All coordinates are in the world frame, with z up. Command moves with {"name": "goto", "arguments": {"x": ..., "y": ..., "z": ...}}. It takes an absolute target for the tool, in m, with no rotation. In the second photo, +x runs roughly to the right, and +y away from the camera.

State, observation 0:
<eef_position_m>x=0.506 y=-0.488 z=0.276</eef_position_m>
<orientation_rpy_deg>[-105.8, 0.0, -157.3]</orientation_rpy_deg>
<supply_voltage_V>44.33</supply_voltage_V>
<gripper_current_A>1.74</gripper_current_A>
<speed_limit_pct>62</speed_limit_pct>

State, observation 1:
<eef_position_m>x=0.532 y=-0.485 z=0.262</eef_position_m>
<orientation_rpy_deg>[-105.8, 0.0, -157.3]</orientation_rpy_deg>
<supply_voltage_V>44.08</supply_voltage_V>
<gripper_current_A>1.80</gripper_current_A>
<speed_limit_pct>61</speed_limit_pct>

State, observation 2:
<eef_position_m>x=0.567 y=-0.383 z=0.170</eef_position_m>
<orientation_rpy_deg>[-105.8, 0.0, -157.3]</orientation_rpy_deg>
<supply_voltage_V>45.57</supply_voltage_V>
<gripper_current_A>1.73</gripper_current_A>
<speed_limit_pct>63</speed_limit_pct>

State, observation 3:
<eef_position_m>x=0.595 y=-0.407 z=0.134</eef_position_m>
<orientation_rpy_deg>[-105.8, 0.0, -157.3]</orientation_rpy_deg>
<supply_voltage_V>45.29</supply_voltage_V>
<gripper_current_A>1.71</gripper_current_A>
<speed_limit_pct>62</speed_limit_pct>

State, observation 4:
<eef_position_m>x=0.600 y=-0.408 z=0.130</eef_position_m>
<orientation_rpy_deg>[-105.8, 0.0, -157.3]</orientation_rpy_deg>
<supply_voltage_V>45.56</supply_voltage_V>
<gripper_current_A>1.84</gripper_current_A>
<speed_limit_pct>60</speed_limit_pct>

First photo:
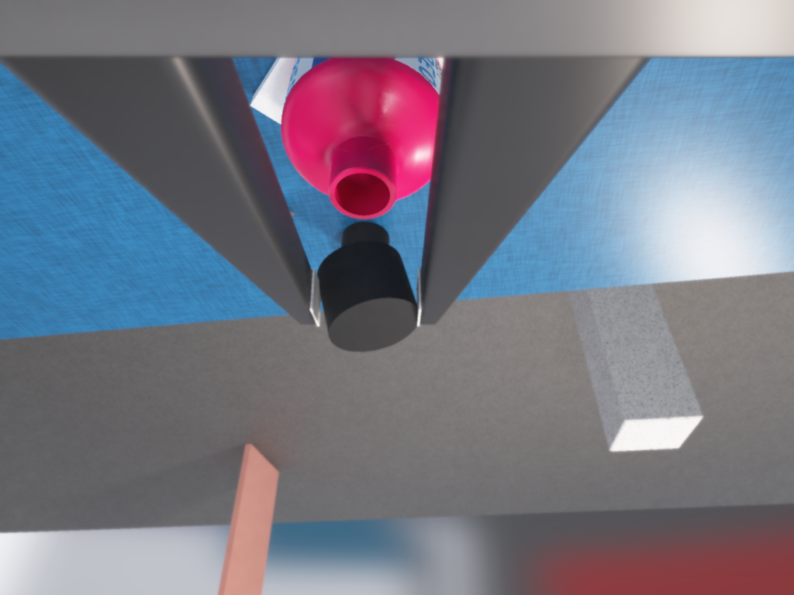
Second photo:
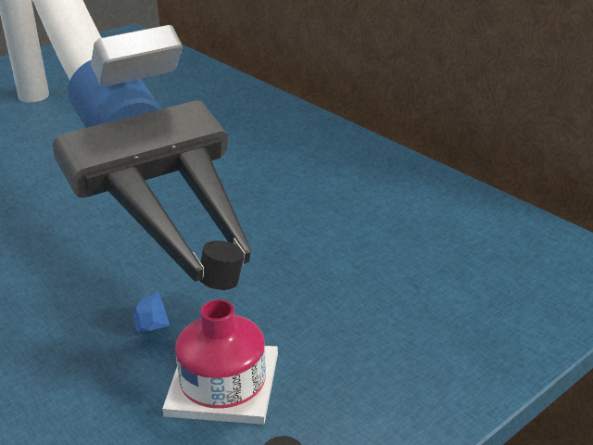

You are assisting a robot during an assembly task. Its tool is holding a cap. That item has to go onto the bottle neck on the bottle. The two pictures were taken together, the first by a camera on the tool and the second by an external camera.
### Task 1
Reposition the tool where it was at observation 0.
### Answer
{"name": "goto", "arguments": {"x": 0.506, "y": -0.488, "z": 0.276}}
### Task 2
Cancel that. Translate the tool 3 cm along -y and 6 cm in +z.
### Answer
{"name": "goto", "arguments": {"x": 0.600, "y": -0.438, "z": 0.190}}
